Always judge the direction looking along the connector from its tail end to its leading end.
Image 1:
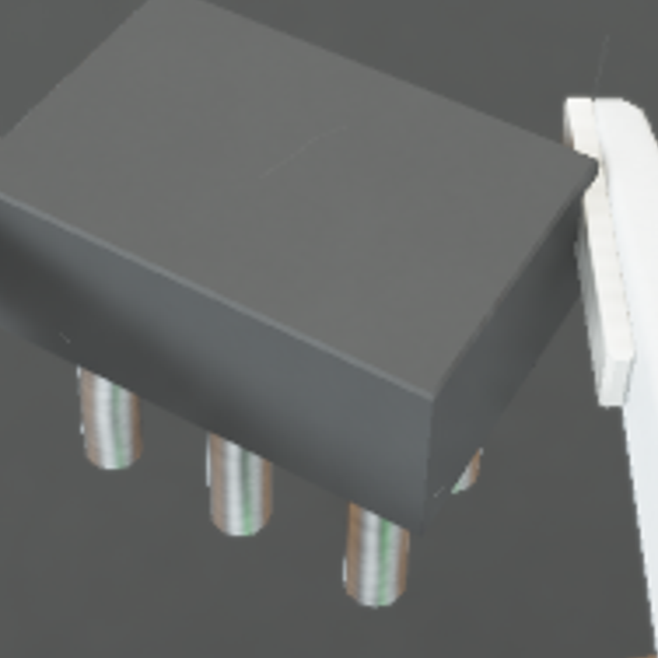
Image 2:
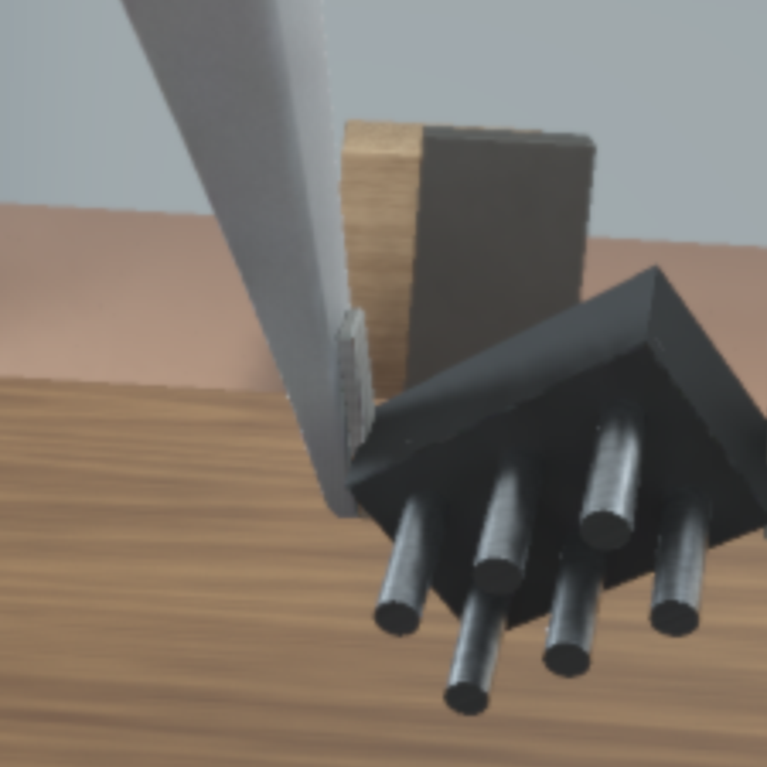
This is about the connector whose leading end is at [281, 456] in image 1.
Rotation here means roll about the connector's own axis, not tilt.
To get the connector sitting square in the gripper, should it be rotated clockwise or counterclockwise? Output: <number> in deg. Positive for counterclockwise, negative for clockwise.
31

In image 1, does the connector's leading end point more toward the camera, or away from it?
Away

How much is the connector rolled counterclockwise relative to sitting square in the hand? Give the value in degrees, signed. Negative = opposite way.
-31
